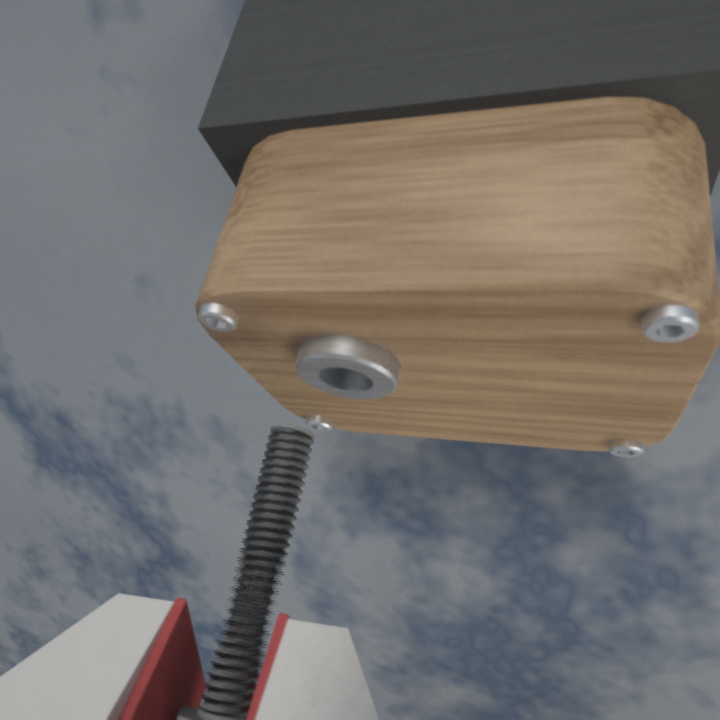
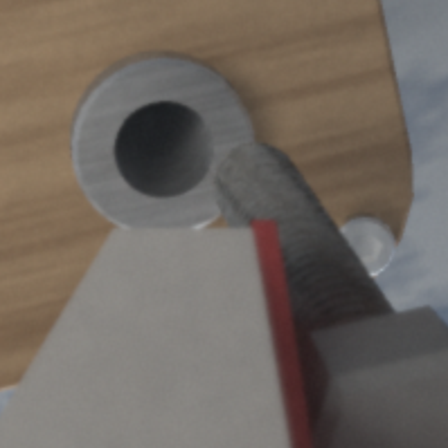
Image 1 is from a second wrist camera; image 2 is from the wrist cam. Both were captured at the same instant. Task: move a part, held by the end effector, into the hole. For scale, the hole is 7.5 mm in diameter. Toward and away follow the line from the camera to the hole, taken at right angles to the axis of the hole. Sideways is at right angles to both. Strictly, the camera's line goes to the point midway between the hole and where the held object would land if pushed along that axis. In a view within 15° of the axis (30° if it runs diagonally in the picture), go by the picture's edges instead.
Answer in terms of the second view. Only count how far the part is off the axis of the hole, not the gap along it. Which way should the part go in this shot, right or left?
It should go left.

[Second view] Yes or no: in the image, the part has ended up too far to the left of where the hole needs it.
No
